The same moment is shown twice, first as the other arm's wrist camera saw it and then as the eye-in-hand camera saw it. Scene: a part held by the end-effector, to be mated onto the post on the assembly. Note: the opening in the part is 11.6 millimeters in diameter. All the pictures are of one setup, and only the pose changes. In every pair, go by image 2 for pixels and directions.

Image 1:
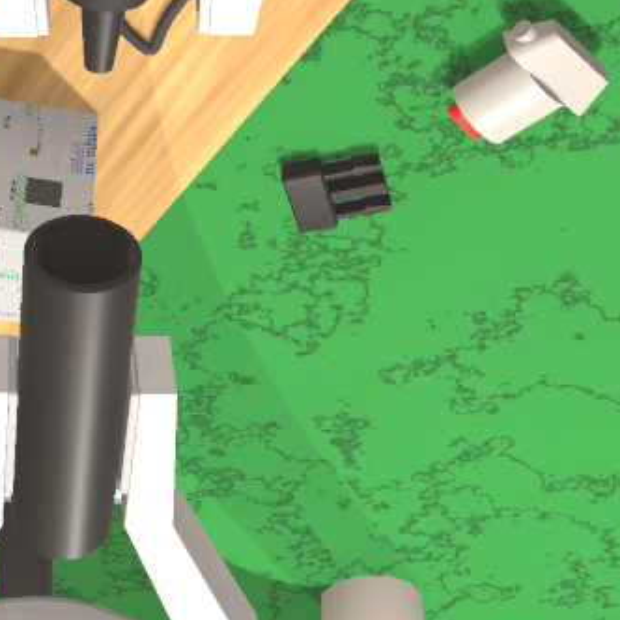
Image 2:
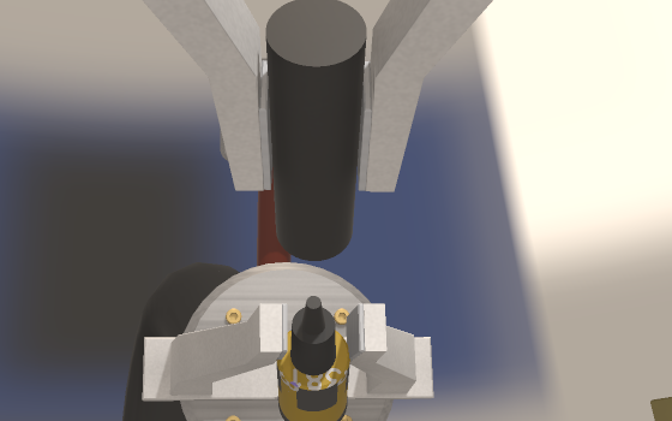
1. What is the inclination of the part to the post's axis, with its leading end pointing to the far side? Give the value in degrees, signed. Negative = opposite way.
0
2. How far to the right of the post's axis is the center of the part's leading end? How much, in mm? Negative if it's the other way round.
0
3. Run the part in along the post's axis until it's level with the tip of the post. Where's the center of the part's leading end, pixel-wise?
[313, 302]

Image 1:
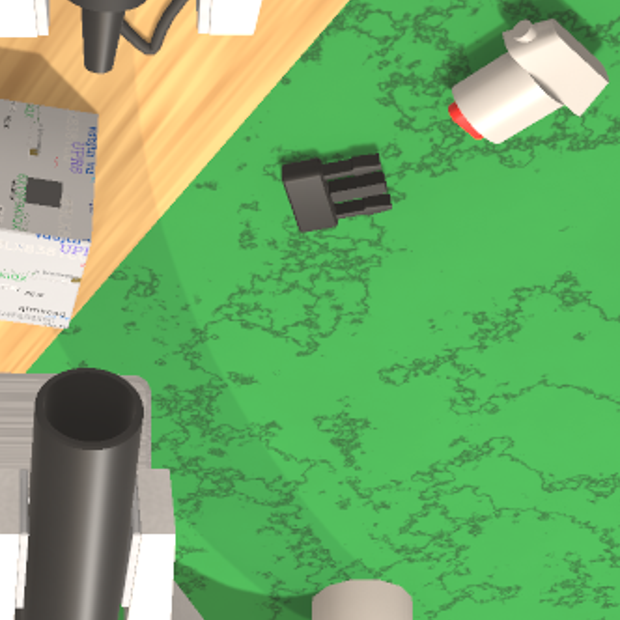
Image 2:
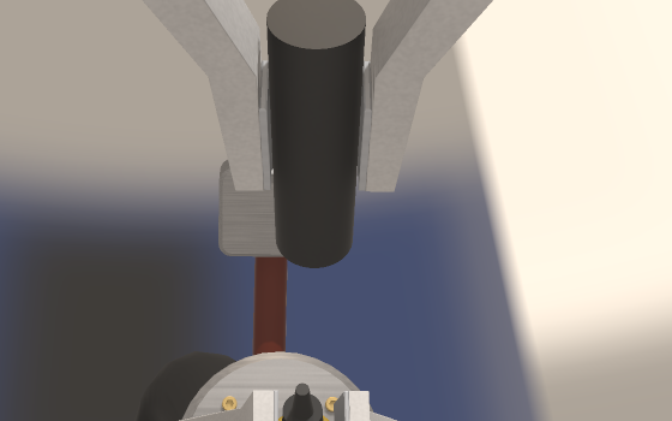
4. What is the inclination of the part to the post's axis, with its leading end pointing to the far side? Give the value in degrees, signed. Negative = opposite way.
0
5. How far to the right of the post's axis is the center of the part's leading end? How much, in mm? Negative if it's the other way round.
+2
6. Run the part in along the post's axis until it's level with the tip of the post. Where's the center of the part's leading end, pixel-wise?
[312, 386]

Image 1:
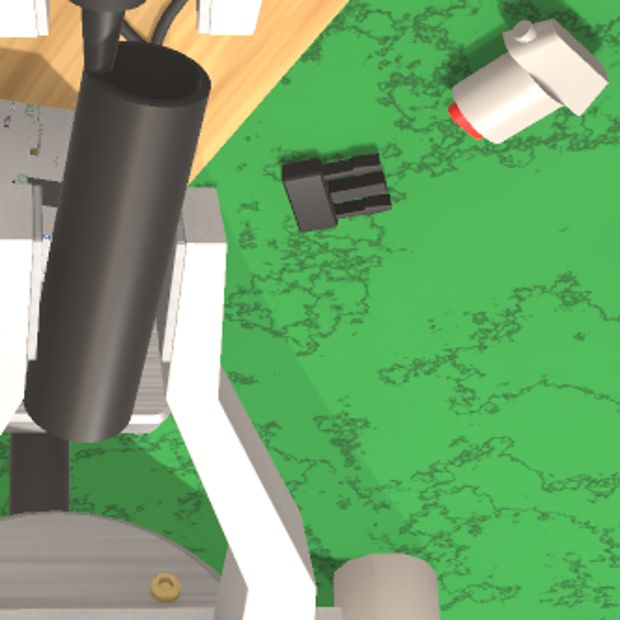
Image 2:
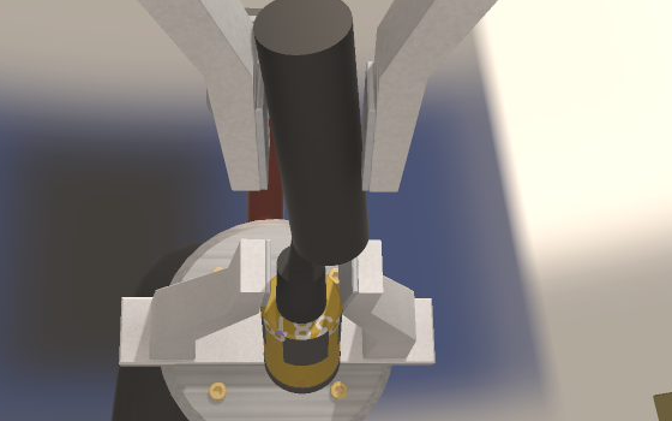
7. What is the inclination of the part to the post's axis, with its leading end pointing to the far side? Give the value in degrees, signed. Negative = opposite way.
-4
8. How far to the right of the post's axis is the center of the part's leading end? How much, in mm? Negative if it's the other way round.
+5
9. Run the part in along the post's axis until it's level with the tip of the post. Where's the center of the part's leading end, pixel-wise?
[330, 239]

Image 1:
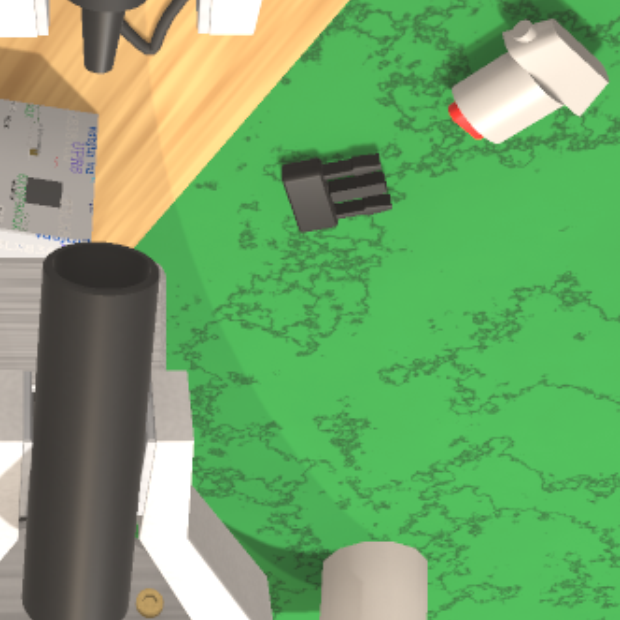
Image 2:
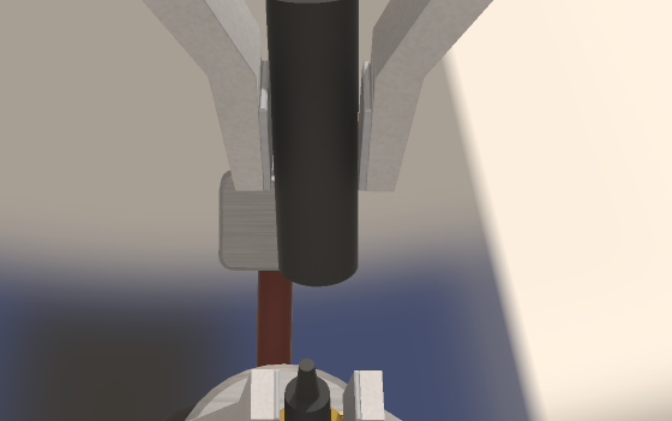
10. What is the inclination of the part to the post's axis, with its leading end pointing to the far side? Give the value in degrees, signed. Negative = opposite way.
-15
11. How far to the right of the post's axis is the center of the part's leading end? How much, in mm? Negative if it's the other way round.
+2
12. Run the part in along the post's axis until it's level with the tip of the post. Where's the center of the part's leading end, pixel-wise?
[318, 366]
